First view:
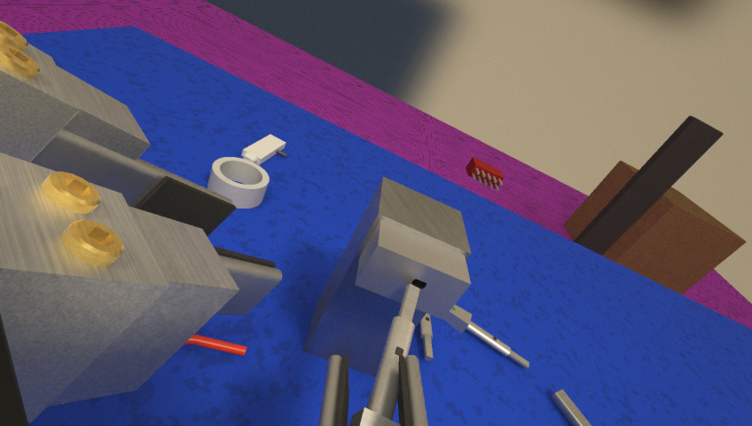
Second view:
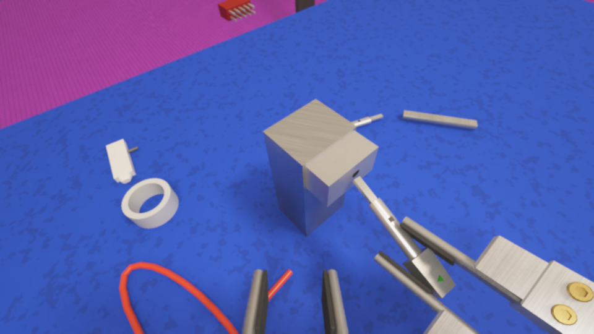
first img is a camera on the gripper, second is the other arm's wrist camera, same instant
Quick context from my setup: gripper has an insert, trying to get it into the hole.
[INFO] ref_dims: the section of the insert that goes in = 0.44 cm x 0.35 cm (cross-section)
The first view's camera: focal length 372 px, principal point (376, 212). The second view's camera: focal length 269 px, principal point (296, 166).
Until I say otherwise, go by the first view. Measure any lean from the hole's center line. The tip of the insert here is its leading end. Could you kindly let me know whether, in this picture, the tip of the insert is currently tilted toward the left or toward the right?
The tip is tilted toward the right.
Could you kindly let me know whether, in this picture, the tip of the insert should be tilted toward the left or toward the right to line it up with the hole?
The tip should be tilted toward the left.
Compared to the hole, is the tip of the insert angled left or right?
Right.
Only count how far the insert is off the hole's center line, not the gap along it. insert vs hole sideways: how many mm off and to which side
2 mm, left
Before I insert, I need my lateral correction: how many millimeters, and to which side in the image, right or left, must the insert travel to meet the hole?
2 mm, right
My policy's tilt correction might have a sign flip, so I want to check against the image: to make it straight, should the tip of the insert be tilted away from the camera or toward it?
The tip should be tilted away from the camera.
